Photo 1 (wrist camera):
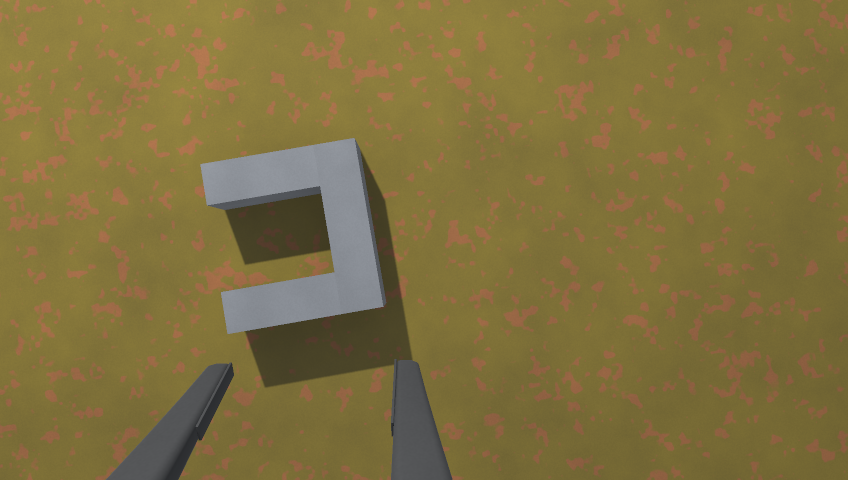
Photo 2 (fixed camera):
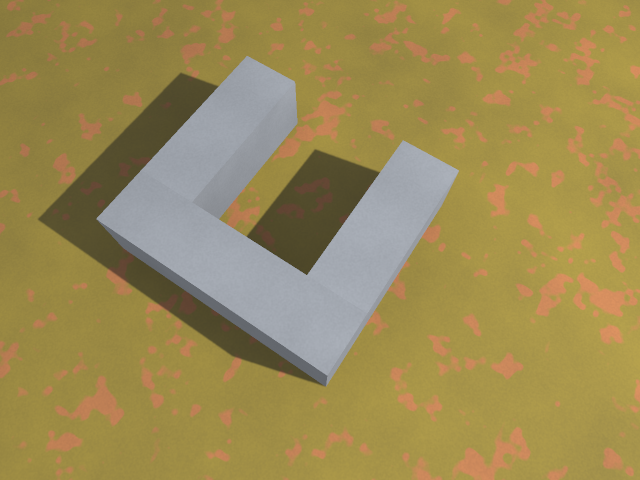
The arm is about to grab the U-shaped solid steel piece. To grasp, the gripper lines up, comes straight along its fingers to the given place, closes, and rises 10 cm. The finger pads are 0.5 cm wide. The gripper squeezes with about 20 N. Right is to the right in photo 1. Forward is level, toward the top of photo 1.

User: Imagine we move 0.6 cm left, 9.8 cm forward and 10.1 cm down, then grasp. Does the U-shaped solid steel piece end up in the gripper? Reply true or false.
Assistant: false

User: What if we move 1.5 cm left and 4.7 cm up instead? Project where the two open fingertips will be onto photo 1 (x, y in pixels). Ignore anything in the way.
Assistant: [95, 410] and [319, 405]

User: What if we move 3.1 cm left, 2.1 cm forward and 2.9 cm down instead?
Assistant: [177, 296] and [315, 293]

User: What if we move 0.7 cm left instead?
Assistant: [211, 368] and [372, 365]

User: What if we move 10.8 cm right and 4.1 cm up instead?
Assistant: [623, 402] and [833, 398]

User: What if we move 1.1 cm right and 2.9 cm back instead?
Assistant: [268, 462] and [430, 458]

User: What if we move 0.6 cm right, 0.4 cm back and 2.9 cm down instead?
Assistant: [275, 362] and [413, 360]

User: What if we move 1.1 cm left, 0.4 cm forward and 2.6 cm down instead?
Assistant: [227, 343] and [367, 340]

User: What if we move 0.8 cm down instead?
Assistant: [241, 363] and [395, 360]
